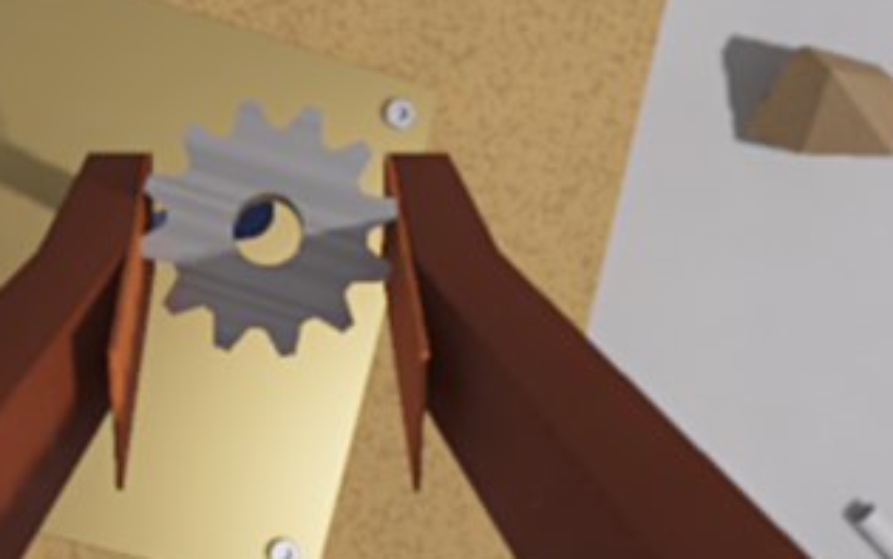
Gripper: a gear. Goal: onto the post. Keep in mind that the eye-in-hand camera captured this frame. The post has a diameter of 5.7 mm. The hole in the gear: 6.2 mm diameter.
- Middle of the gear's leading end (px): [267, 233]
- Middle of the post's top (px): [247, 210]
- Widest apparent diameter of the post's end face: 58 px
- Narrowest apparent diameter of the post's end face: 56 px
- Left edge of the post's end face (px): [218, 210]
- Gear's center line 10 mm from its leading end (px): [267, 229]
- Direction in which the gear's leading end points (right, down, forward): [0.02, 0.06, 1.00]
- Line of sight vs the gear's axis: 2 degrees
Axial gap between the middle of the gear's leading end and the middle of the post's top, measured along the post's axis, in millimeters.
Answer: Hard to tell when looking along the axis: roughly 0 to 11 mm. A look from the side would help.
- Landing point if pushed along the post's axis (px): [256, 235]
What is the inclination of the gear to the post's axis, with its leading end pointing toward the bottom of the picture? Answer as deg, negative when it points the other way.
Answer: 0
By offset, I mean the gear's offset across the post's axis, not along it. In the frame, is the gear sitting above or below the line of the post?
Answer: Below
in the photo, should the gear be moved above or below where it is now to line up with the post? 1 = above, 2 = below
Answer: 1
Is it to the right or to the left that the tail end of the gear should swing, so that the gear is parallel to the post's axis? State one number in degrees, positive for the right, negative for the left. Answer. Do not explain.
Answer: 13
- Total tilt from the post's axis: 13 degrees
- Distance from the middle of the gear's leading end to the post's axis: 2.6 mm
